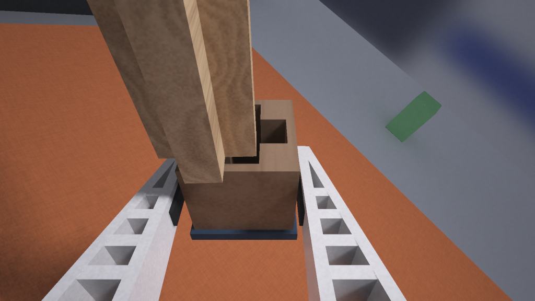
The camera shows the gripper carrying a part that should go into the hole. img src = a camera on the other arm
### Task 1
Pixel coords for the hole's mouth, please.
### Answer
(241, 130)

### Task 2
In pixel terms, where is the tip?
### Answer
(209, 144)

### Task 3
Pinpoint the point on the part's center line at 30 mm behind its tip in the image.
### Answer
(185, 44)

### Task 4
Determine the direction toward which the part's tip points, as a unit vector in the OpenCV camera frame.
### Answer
[0.01, 0.67, 0.74]

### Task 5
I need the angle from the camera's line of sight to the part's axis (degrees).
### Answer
44 deg

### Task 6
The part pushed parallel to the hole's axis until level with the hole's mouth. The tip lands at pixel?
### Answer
(211, 153)

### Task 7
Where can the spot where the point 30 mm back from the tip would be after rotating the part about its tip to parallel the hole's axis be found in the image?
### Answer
(188, 40)

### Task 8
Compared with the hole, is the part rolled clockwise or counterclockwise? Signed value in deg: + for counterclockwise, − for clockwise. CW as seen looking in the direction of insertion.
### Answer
1

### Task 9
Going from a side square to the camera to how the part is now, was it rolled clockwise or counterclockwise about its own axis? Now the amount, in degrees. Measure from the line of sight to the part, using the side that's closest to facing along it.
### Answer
clockwise, 16 deg

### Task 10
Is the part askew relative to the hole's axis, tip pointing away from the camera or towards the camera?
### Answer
away

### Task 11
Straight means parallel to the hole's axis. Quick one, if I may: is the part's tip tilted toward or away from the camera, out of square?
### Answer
Away

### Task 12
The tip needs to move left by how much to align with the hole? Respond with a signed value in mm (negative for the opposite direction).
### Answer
-10

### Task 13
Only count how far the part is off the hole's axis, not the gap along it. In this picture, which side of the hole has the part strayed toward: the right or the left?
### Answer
It has strayed toward the left.

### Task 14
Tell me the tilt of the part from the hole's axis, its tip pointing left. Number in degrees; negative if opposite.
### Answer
-1

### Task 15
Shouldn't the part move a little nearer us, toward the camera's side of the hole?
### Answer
No

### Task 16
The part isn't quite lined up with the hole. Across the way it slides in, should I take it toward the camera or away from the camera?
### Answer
away

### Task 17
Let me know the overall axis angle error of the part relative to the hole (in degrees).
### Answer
4 deg

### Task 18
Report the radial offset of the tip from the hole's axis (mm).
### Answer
13 mm
